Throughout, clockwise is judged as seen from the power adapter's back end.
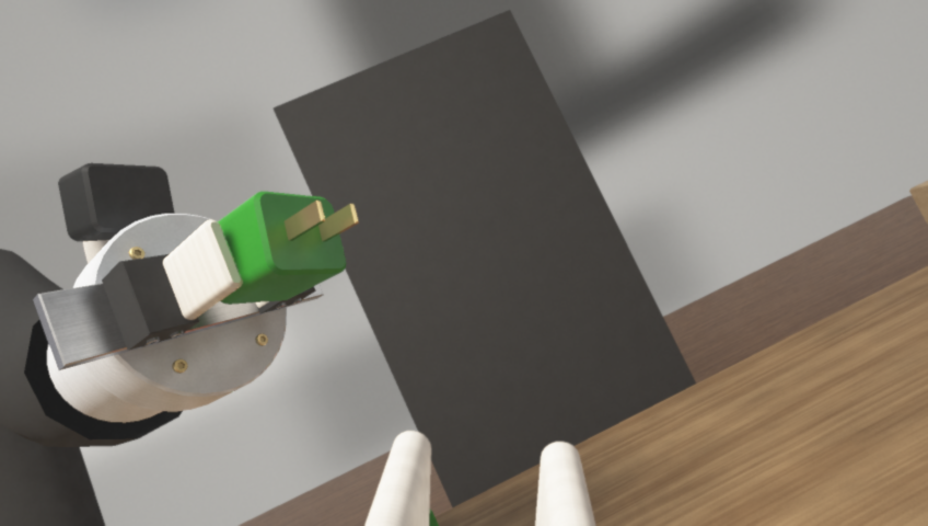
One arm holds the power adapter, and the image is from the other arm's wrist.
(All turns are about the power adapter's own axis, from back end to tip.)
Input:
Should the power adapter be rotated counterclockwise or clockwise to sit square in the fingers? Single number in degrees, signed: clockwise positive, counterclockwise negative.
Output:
9.1
